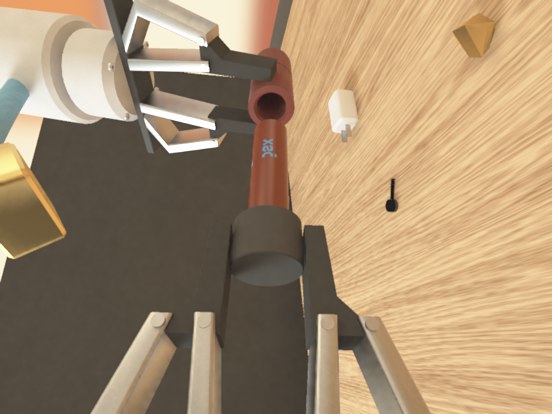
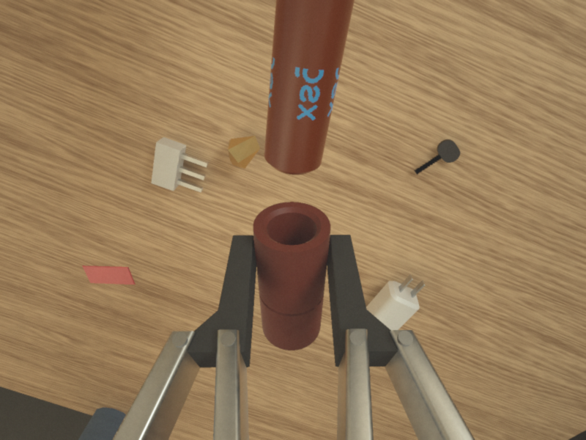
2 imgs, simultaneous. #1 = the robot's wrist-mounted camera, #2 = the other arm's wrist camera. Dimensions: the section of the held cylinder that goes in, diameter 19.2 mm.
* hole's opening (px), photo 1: (271, 108)
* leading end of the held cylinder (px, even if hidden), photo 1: (270, 130)
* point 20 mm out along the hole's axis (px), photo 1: (271, 124)
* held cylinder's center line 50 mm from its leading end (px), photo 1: (268, 195)
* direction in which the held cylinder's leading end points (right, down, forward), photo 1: [0.01, -0.79, 0.61]
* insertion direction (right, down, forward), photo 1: [0.01, -0.71, 0.70]
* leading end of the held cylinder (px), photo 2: (292, 162)
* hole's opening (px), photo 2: (291, 224)
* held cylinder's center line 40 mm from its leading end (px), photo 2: (311, 27)
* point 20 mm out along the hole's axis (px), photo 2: (292, 180)
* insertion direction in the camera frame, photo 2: [0.00, 0.76, 0.65]
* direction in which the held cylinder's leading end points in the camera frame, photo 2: [-0.12, 0.76, 0.64]
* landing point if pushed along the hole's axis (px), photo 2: (291, 224)
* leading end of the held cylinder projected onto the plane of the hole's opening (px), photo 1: (271, 108)
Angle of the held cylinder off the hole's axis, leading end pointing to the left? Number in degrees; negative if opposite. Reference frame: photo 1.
-0.3
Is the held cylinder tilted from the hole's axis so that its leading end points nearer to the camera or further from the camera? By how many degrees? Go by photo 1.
nearer, 6.8°
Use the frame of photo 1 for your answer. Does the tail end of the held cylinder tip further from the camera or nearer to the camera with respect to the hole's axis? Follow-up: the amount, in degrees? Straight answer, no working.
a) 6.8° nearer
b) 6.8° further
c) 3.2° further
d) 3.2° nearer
b
